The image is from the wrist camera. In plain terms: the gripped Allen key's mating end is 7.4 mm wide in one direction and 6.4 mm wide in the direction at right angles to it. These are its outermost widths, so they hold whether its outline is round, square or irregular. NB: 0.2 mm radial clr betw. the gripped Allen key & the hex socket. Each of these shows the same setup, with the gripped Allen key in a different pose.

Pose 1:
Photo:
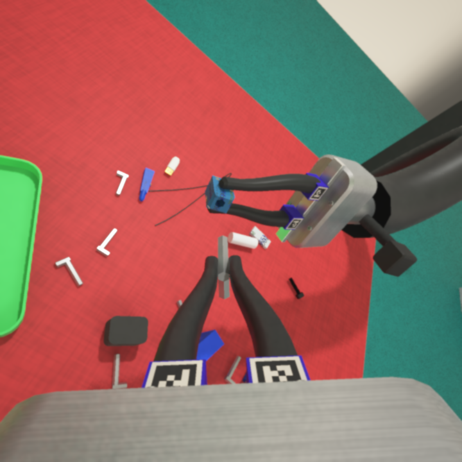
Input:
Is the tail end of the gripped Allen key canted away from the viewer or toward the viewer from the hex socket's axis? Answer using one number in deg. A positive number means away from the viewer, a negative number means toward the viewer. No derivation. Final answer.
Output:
-2.4
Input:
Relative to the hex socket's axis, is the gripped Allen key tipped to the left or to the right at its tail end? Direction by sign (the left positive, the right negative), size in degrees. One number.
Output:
4.0
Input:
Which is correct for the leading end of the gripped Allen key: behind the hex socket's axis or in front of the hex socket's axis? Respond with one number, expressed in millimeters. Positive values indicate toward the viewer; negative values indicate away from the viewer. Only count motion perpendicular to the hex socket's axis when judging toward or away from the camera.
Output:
-3.1
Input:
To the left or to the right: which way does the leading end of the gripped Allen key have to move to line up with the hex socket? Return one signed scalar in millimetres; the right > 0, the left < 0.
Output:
1.7
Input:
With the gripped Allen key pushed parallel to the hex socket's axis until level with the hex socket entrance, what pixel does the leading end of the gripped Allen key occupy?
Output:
(218, 206)
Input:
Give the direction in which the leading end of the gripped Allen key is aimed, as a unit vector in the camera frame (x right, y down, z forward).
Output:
[-0.04, -0.65, 0.76]

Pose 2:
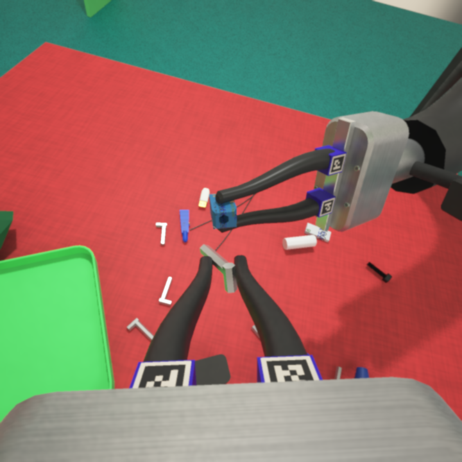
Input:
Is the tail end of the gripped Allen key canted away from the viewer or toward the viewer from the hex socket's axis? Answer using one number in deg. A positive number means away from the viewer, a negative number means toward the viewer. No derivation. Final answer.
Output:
-12.2
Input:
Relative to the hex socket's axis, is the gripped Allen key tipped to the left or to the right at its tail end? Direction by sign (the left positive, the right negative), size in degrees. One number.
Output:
-21.2
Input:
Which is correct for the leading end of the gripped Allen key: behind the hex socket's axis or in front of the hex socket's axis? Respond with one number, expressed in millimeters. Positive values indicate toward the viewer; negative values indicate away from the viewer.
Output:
-12.2
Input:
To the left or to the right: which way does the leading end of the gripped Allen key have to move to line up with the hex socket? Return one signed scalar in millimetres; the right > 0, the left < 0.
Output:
16.9
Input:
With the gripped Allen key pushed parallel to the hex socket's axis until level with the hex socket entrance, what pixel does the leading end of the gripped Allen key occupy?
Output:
(202, 237)
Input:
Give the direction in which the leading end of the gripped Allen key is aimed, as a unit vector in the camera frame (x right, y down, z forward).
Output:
[-0.47, -0.31, 0.83]

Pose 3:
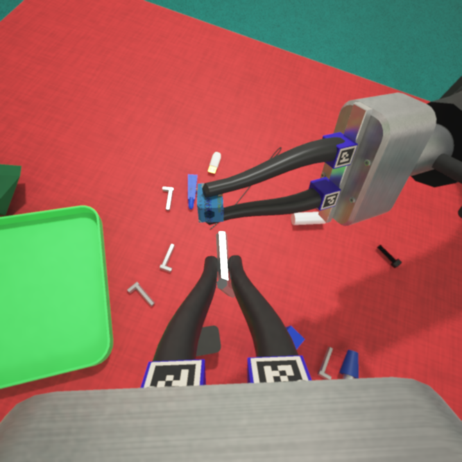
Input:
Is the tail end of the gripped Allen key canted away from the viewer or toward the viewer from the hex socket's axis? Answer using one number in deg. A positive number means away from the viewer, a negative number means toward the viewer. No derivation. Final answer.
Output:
12.1
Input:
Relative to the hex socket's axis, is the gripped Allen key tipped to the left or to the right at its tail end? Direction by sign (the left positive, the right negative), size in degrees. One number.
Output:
-1.4
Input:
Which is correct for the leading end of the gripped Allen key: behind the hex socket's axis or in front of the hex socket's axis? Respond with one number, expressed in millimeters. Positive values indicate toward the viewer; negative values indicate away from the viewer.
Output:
-10.5
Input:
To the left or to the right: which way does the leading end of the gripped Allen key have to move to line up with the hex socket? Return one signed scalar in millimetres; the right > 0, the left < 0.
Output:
-7.6
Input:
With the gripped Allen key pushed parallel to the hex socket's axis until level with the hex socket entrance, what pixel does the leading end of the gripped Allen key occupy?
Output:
(221, 225)
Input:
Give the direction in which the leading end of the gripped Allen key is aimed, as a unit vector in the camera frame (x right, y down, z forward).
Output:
[-0.07, -0.84, 0.54]
